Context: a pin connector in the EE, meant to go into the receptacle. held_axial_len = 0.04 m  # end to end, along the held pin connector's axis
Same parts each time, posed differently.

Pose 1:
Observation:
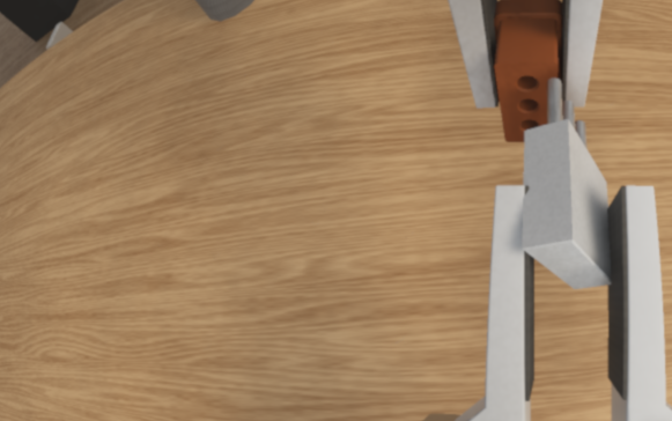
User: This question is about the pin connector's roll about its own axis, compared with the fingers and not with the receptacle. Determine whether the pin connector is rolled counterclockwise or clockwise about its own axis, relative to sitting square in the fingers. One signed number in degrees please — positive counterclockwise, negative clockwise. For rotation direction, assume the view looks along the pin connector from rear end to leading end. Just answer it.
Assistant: 23
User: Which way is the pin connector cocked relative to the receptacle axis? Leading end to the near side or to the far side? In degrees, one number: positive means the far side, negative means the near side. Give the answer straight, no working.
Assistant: 1
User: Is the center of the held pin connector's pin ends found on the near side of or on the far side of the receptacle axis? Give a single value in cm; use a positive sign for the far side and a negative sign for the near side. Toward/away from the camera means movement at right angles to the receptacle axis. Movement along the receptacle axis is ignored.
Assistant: -0.39
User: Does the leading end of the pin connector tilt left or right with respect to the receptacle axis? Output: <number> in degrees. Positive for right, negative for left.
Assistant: 0

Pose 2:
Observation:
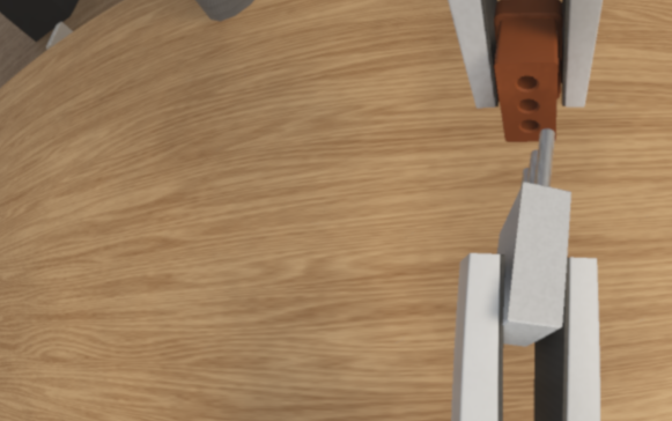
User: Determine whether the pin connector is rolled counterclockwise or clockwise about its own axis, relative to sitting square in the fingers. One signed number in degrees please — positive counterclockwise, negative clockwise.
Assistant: 0
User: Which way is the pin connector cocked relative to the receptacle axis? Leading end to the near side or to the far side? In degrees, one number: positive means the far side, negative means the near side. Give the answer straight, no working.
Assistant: 0
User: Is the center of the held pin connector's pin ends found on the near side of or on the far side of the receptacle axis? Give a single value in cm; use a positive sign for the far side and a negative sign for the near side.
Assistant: -0.13
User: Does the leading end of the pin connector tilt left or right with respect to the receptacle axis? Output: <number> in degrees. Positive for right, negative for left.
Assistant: 4

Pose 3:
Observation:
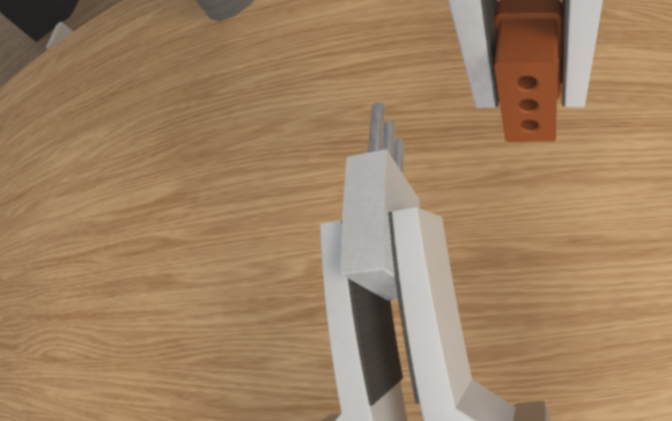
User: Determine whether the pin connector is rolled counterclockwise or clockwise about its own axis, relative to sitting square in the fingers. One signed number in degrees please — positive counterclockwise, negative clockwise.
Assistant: -2
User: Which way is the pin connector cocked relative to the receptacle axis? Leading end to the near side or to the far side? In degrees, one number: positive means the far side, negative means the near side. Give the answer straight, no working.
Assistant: -2
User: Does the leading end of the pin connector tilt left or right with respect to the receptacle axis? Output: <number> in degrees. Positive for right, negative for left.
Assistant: -8

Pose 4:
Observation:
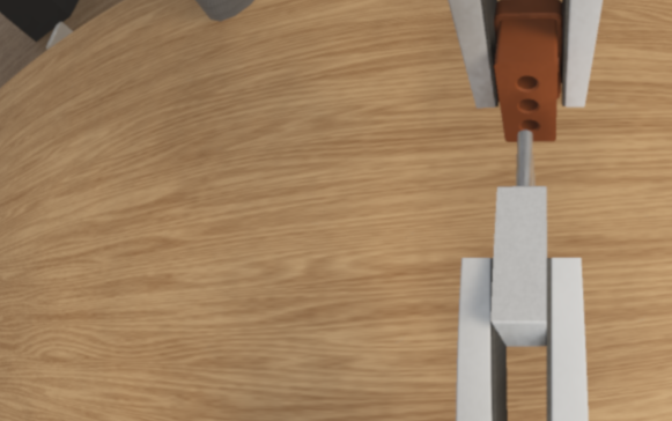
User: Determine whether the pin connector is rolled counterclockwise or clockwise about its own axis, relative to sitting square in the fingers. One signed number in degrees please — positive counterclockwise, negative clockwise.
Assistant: 0
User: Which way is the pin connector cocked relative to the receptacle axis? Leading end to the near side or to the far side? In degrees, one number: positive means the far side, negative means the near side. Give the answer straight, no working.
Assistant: 0
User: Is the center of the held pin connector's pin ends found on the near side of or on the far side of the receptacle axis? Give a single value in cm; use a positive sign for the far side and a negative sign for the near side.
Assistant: 0.00
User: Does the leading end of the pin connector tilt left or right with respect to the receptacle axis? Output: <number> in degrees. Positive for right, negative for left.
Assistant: 0

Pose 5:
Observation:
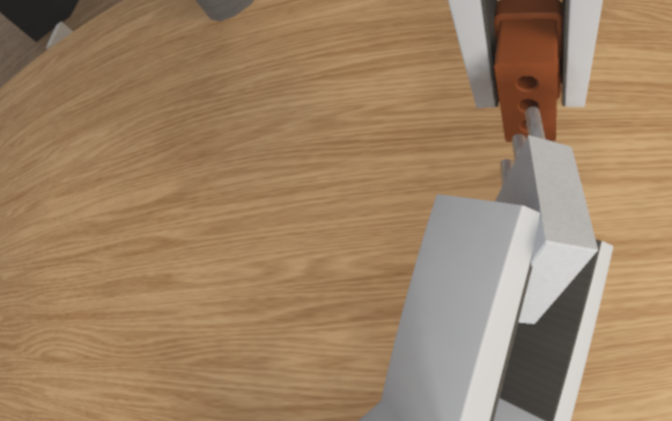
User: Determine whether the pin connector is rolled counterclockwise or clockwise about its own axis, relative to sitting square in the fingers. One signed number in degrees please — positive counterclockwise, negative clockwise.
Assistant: 27
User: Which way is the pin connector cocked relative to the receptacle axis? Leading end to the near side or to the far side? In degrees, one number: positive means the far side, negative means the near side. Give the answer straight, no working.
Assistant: 15
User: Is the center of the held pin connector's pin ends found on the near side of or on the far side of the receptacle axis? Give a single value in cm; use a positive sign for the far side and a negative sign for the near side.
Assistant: 0.02
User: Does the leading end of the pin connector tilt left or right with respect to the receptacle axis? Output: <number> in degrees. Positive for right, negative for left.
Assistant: -7

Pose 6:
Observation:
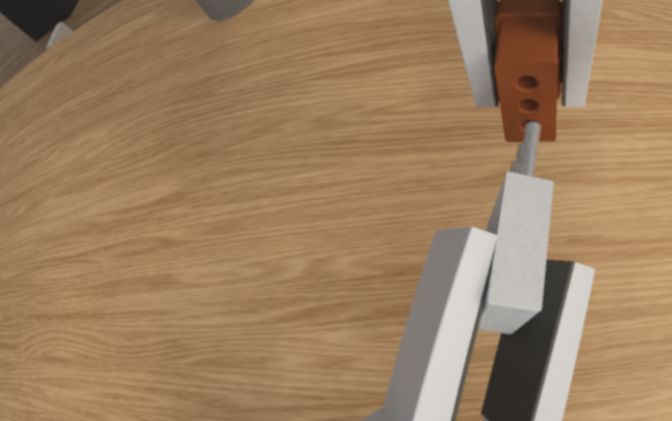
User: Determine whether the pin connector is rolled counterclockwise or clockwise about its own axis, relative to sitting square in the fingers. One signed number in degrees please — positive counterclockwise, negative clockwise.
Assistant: 19
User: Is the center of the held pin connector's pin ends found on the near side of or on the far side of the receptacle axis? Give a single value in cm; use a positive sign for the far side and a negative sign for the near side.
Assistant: 0.03
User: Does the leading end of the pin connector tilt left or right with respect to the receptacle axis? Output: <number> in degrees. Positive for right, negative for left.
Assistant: 5

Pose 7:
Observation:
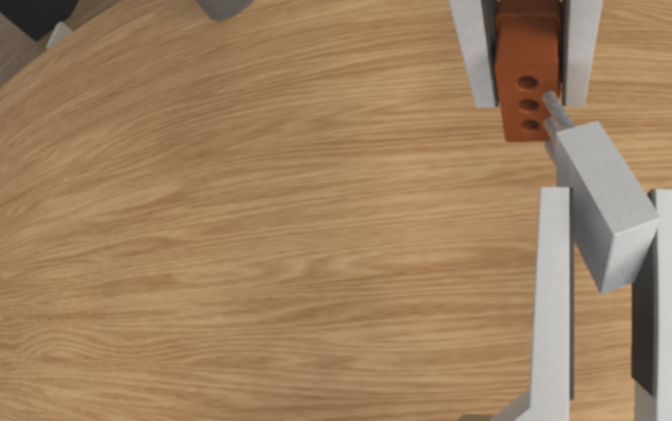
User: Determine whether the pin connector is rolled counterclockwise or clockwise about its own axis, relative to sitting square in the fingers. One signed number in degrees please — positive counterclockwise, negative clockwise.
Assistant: 1
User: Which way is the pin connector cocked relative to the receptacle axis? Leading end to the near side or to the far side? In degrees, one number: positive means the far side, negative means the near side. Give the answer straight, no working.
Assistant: 8
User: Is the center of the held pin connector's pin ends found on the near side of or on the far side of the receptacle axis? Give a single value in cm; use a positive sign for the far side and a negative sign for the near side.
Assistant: 0.01
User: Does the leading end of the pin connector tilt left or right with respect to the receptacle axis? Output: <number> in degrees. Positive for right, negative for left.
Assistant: -22
